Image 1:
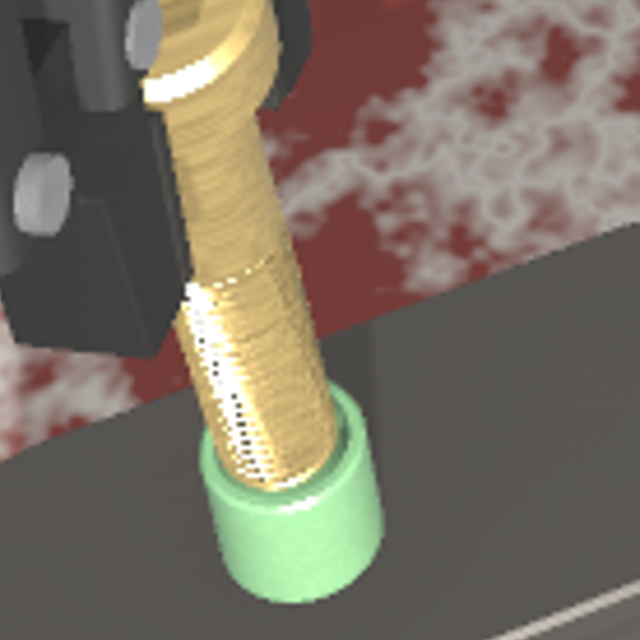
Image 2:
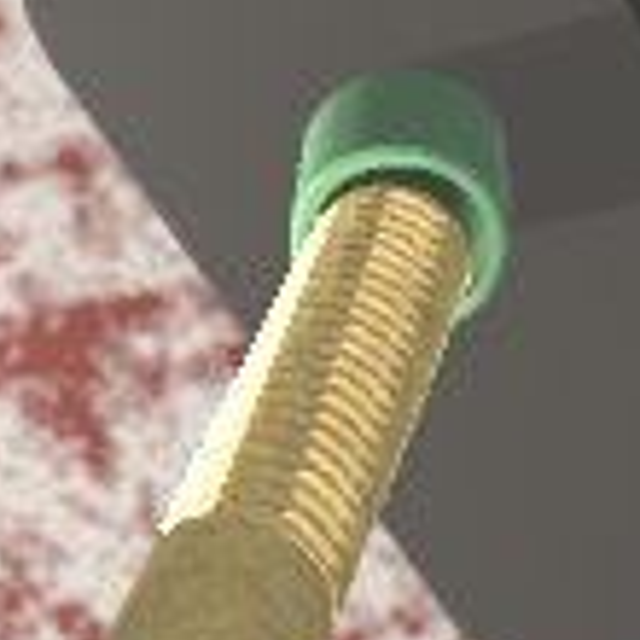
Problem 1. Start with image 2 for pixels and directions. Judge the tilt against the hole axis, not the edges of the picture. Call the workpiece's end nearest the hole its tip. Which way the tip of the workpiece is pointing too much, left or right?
It points too much to the right.
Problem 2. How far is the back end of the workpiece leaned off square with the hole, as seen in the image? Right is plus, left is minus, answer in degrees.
-11°
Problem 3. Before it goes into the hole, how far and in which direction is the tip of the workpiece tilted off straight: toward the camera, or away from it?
4° toward the camera
